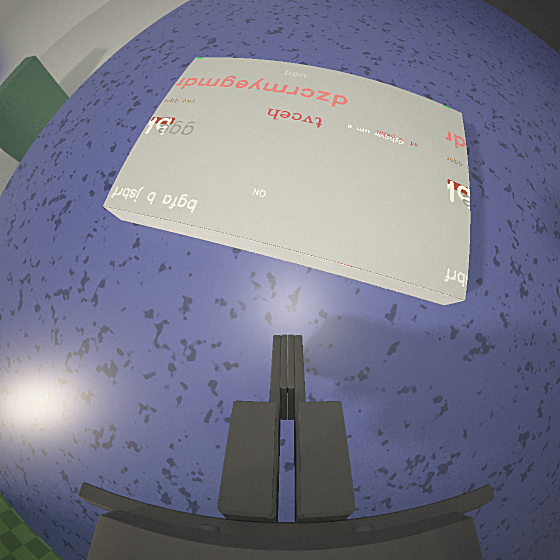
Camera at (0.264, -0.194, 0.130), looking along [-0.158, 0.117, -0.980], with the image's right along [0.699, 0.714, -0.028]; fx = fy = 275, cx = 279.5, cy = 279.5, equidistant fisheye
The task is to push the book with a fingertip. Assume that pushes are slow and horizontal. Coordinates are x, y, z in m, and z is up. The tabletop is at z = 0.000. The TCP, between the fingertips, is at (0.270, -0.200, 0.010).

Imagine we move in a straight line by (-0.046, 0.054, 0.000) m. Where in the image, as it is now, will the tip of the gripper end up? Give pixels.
(300, 202)

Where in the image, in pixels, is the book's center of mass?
(304, 145)

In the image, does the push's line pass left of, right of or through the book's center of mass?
Through it

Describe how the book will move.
It slides along with almost no turn.

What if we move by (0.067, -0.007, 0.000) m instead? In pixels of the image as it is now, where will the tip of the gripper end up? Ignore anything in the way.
(376, 457)

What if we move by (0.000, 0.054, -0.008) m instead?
(366, 270)
